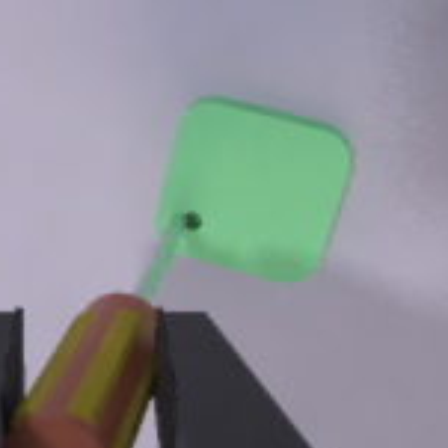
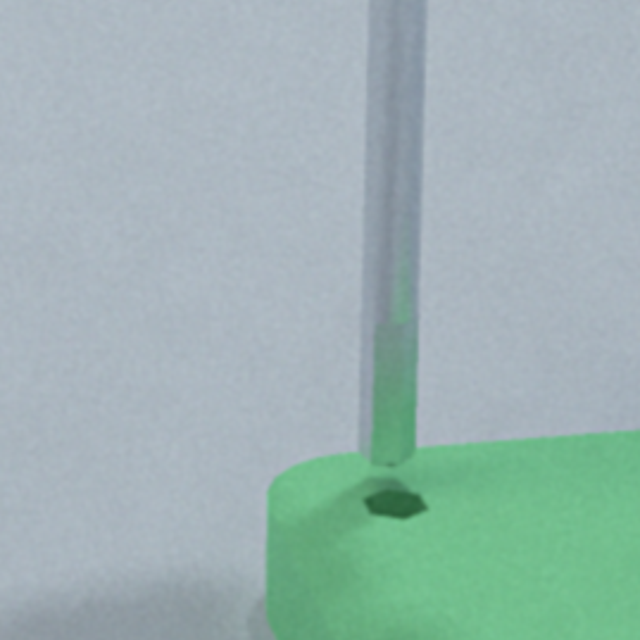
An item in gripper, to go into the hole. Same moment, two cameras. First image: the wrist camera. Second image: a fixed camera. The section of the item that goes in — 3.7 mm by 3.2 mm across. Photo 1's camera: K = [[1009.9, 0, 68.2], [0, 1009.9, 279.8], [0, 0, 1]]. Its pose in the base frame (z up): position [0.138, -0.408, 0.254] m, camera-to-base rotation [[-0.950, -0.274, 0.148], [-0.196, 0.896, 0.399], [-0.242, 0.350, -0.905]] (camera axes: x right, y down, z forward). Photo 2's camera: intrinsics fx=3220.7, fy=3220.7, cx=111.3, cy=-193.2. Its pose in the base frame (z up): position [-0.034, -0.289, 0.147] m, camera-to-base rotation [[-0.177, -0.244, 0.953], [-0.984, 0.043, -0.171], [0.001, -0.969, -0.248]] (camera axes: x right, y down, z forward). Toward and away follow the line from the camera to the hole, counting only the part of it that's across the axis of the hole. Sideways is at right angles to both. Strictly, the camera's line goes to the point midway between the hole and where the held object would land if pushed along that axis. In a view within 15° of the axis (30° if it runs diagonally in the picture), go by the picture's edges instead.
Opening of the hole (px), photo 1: (192, 221)
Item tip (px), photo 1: (178, 220)
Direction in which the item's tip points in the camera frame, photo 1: [0.24, -0.35, 0.91]
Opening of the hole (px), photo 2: (395, 504)
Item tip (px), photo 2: (386, 456)
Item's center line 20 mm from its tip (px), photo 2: (393, 165)
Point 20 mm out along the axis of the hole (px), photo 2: (402, 211)
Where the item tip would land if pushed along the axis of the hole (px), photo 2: (385, 485)
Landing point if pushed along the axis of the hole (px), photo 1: (179, 217)

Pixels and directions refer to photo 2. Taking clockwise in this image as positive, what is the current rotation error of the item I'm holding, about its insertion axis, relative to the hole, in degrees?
-13°

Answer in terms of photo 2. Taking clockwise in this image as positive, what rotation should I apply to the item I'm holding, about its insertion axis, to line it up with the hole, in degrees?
+13°

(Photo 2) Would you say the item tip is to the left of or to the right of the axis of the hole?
Left

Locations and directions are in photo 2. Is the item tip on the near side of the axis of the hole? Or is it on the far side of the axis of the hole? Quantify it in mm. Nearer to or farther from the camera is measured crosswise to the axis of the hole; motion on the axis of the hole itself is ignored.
Far side, 3 mm

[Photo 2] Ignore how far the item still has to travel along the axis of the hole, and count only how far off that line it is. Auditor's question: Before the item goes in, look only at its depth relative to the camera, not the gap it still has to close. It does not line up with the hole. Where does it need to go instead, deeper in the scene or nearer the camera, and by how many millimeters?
Nearer the camera, 3 mm

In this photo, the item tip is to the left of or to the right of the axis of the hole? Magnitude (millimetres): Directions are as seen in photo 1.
Left, 3 mm

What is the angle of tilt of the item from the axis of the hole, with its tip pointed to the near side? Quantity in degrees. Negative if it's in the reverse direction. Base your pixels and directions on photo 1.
0
